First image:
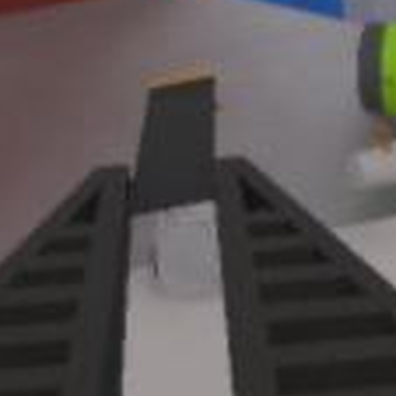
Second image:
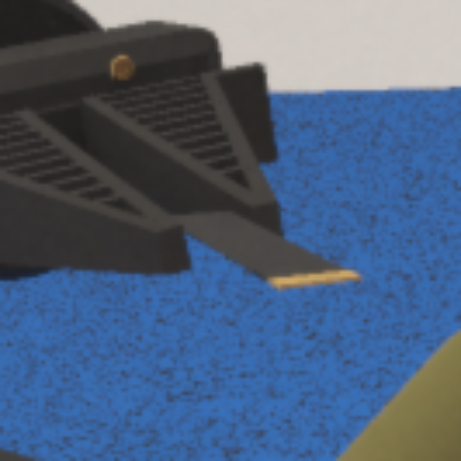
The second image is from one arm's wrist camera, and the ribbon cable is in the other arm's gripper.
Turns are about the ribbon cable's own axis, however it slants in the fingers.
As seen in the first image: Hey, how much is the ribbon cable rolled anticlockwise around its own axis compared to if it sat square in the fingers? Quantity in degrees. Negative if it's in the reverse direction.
8
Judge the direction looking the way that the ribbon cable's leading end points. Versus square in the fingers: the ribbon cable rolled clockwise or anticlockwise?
Anticlockwise
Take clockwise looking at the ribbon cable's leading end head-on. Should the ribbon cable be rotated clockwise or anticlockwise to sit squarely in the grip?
Anticlockwise
